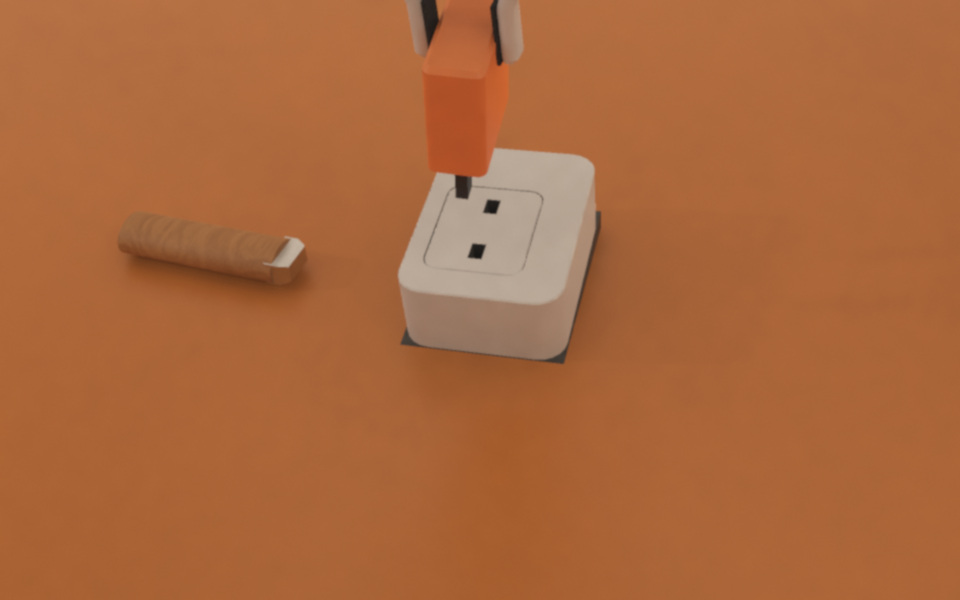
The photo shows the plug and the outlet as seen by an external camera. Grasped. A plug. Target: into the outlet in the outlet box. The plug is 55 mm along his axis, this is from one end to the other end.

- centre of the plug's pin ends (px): (470, 169)
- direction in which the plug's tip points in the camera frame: [0.02, 0.67, 0.75]
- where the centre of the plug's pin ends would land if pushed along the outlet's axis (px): (476, 218)
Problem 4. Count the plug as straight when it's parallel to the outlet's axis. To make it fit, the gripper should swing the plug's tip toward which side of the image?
Right
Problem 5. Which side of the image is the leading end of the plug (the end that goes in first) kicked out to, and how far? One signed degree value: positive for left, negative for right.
4°
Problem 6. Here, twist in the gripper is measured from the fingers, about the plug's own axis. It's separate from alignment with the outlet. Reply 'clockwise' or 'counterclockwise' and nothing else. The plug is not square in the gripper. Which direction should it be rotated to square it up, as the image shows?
clockwise
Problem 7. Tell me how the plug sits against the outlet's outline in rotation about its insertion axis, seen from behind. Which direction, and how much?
Counterclockwise, 2 degrees
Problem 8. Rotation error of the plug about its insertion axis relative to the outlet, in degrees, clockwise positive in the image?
-2
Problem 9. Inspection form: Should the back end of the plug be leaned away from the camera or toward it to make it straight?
The back end should be leaned 3° away from the camera.
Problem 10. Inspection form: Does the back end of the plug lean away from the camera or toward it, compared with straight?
The back end leans 3° toward the camera.
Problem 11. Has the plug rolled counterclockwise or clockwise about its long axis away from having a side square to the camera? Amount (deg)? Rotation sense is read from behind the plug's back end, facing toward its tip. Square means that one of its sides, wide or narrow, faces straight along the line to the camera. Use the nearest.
clockwise, 12°
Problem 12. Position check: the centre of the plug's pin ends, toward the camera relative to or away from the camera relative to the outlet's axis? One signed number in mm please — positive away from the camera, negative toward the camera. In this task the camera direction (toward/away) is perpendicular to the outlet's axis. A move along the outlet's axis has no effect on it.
5.7
